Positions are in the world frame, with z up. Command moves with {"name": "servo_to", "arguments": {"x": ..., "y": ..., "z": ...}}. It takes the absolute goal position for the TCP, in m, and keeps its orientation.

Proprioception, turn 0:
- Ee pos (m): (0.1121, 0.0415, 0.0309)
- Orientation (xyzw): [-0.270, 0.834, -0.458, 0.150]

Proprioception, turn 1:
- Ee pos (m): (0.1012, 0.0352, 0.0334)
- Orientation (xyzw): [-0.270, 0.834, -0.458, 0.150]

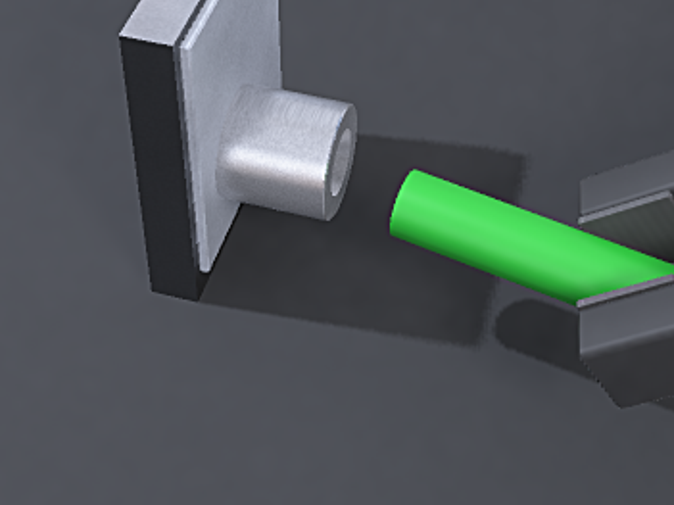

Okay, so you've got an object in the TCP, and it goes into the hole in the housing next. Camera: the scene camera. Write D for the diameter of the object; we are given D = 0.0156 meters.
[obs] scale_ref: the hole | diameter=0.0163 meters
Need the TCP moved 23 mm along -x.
{"name": "servo_to", "arguments": {"x": 0.0782, "y": 0.0352, "z": 0.0334}}
